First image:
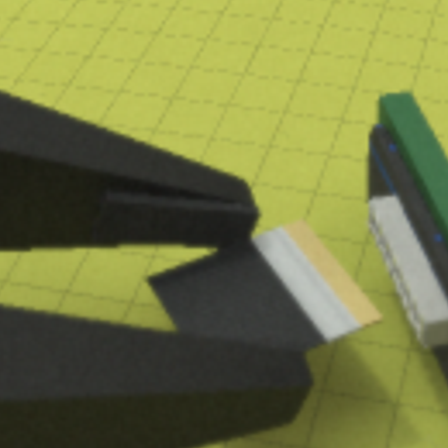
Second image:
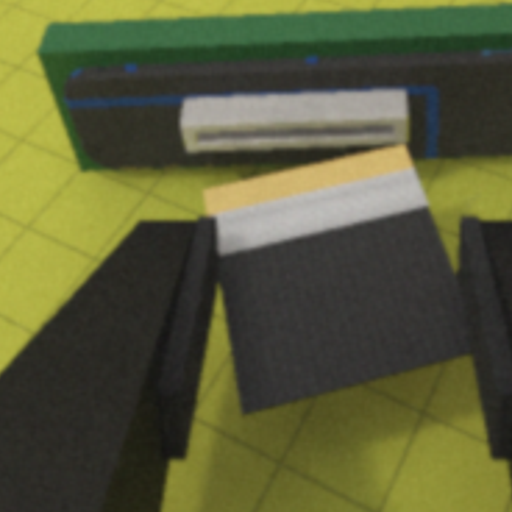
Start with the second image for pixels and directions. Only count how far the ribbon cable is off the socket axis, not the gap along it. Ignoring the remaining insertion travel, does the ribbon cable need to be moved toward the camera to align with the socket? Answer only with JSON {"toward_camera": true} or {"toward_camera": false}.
{"toward_camera": false}

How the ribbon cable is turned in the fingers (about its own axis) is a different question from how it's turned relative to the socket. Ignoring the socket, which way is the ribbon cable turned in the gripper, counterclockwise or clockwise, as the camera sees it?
It's turned counterclockwise in the gripper.

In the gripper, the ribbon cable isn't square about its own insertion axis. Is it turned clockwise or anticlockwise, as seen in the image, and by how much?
anticlockwise, 2°

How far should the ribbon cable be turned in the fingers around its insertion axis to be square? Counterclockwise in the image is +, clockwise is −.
-2°

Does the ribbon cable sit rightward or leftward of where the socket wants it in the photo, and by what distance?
Rightward, 1.6 mm

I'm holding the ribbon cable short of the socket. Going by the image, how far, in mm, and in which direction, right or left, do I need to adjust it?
1.6 mm, left

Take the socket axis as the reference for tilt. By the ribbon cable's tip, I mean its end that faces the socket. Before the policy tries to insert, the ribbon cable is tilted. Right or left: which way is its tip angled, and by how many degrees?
Left, 14 degrees
